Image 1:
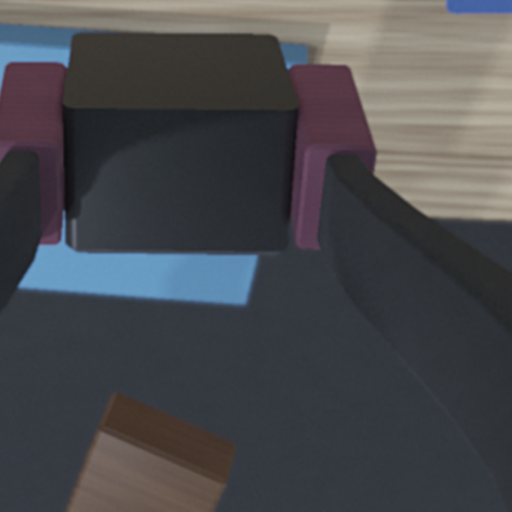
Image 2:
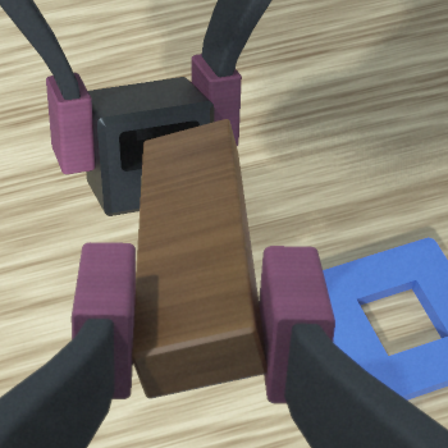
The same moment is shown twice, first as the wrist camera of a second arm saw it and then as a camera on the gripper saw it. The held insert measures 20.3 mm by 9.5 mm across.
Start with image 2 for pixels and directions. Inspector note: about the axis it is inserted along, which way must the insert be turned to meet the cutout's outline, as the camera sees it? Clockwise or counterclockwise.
clockwise

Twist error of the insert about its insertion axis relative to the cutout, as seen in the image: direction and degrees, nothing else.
counterclockwise 14°

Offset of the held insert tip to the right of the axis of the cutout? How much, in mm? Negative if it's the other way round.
-1.5

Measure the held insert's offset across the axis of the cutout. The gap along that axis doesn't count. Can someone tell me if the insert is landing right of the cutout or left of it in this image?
It's landing left of it.

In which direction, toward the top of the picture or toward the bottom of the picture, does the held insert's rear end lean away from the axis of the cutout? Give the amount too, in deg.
3 deg down

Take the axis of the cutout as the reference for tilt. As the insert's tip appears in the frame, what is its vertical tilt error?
Tip tilted up

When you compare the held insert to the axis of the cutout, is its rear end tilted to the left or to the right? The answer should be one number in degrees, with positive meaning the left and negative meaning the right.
+17

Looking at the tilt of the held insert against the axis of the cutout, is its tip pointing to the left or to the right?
Right

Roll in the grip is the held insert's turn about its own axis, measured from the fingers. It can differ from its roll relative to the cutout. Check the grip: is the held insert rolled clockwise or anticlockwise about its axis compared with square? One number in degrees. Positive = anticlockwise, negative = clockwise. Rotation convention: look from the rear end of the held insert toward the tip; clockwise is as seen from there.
+17

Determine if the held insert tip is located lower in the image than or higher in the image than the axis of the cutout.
Higher

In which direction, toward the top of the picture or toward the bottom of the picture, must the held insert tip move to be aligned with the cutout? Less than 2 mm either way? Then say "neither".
Down
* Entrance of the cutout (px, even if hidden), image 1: (176, 226)
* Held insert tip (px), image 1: (169, 433)
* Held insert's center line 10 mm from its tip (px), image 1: (149, 481)
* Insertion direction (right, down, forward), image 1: [0.00, -0.92, -0.40]
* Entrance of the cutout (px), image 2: (160, 146)
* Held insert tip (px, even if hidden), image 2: (191, 147)
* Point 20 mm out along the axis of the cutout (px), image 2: (183, 175)
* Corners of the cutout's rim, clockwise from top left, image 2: (118, 132), (199, 119), (200, 159), (121, 172)
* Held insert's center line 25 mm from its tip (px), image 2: (193, 197)
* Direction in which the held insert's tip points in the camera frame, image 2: [0.05, -0.52, 0.85]
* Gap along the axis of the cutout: 29.4 mm
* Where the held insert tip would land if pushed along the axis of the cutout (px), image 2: (155, 106)
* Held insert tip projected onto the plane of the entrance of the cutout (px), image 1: (173, 266)

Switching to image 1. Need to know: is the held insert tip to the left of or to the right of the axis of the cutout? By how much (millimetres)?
0.2 mm left
